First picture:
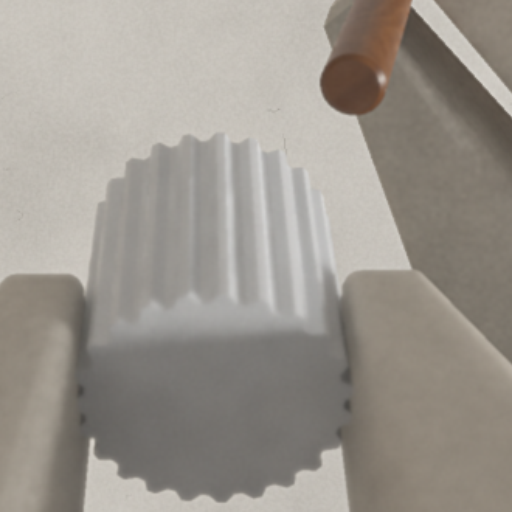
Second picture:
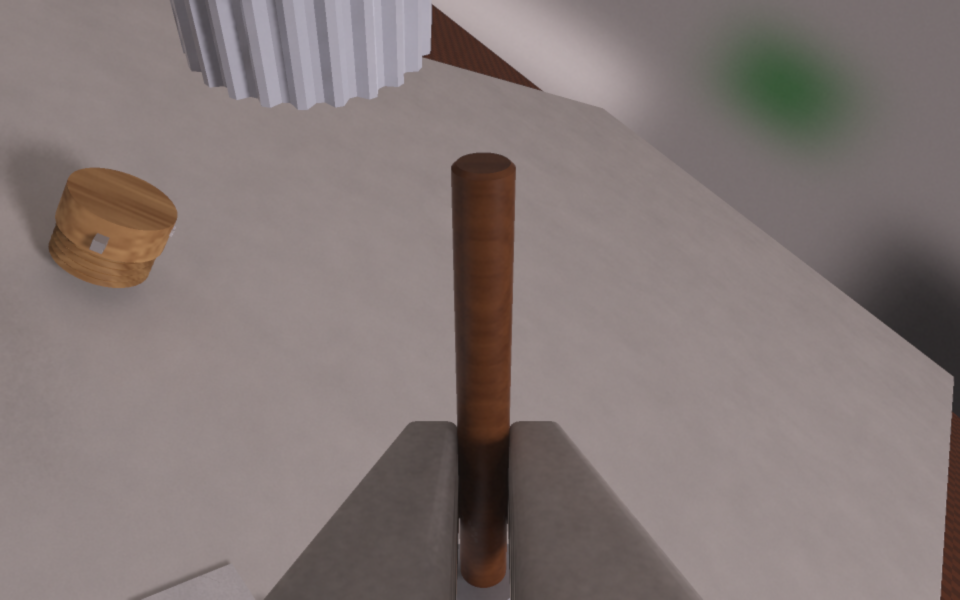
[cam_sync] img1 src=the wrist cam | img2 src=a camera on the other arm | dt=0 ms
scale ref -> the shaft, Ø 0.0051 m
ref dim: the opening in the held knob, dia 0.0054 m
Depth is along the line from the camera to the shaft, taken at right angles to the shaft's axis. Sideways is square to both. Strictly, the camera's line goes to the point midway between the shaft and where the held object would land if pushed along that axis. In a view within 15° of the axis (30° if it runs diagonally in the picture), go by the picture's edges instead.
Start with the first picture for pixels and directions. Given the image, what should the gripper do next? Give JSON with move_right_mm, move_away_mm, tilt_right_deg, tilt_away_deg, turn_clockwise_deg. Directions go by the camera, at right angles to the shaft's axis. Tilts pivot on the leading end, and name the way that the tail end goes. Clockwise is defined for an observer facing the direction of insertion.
{"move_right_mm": 5.1, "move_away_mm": -11.2, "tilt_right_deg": -16, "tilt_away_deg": -4, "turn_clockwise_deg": 0}
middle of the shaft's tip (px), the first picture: (352, 86)
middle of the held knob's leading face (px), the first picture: (211, 231)
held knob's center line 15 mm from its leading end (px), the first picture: (213, 377)
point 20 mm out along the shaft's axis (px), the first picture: (310, 199)
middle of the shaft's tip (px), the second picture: (483, 162)
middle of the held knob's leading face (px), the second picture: (310, 37)
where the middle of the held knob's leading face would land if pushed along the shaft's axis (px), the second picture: (324, 163)
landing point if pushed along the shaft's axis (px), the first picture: (239, 178)
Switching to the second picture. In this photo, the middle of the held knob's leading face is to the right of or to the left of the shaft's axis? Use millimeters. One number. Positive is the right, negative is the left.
-12.2
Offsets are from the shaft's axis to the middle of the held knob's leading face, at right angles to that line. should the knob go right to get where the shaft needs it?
yes
